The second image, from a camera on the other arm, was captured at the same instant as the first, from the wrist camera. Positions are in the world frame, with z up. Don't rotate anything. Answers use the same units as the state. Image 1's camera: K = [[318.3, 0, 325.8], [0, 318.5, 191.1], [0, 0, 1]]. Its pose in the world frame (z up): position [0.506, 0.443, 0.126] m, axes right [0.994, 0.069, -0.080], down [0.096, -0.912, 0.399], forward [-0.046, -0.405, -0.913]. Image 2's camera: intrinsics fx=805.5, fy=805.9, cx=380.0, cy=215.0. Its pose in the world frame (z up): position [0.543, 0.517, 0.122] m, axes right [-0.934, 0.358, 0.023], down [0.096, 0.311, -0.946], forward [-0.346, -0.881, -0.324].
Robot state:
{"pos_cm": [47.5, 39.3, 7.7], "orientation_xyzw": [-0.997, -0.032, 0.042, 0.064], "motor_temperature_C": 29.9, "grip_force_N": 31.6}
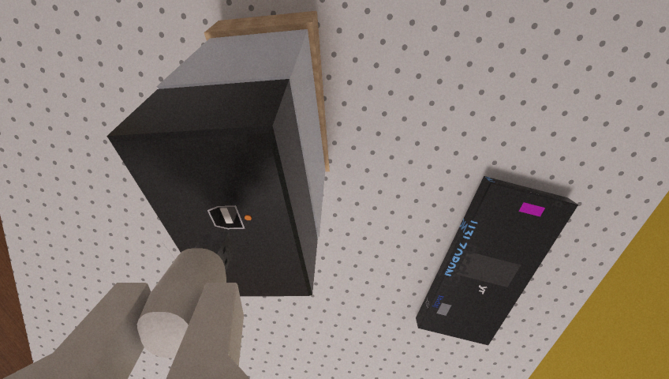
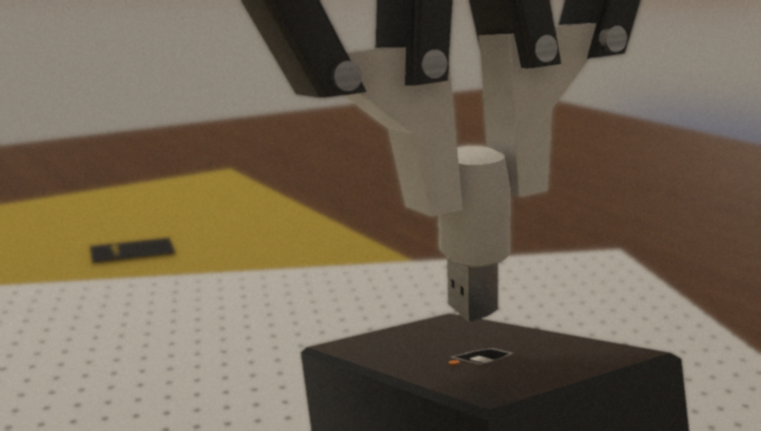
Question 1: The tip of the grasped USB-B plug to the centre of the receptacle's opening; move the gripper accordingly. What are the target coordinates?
[47.4, 39.7, 6.9]
